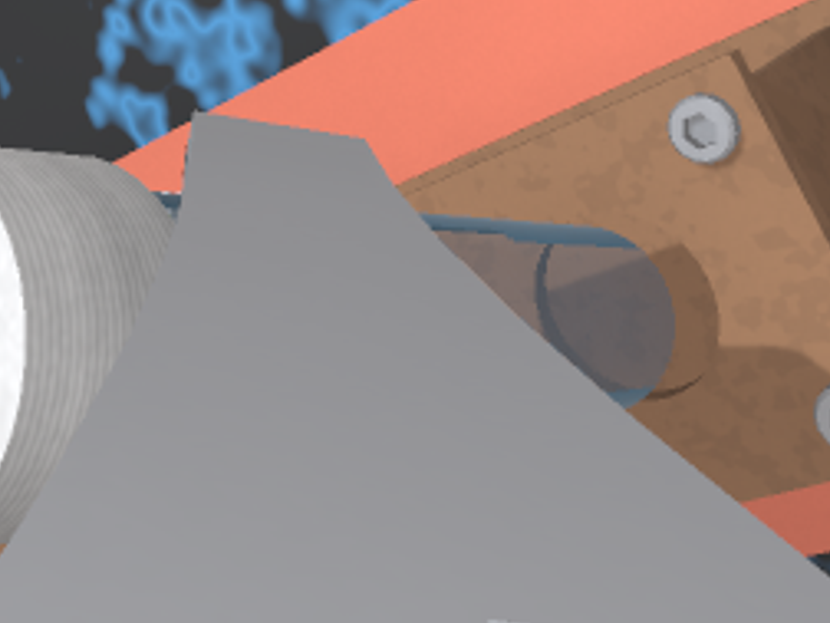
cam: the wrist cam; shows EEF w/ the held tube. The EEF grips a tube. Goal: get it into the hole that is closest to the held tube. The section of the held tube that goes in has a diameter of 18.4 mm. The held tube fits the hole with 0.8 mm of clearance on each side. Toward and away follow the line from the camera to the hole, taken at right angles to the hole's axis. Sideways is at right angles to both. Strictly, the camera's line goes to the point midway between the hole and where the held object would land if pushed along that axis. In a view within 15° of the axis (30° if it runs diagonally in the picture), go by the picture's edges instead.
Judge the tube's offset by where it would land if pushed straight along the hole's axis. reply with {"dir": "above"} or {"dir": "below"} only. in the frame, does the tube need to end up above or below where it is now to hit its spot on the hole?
{"dir": "below"}
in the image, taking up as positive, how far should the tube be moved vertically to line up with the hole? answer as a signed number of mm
-1 mm
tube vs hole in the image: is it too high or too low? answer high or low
high
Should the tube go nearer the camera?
Yes
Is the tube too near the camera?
No
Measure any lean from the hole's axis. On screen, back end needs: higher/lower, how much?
Lower, 14°
